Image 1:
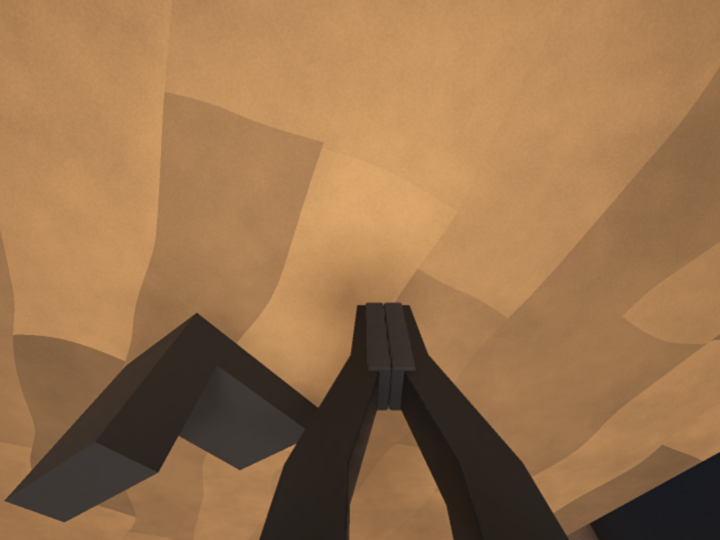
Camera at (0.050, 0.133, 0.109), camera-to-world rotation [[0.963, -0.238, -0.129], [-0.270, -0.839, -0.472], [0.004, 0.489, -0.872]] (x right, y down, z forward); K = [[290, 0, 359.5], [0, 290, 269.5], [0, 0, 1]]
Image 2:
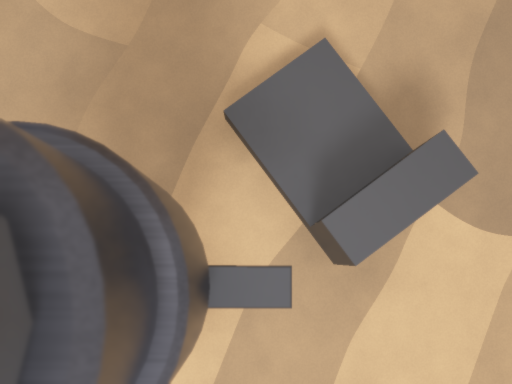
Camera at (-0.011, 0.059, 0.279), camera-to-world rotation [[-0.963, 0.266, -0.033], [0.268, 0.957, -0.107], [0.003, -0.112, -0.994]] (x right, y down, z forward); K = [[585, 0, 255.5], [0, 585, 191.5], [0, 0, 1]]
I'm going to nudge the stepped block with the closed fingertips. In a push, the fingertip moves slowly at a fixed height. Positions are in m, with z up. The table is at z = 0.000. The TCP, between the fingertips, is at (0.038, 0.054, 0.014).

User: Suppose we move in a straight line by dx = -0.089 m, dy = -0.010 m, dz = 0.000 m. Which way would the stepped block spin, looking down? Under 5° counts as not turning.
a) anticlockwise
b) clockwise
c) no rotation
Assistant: a

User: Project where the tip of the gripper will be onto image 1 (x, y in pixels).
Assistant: (207, 378)

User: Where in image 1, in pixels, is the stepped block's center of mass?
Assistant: (189, 408)

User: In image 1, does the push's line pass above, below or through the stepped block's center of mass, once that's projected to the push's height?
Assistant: Above it

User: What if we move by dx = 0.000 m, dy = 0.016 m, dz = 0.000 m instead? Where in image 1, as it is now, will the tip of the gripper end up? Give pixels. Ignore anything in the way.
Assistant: (372, 290)
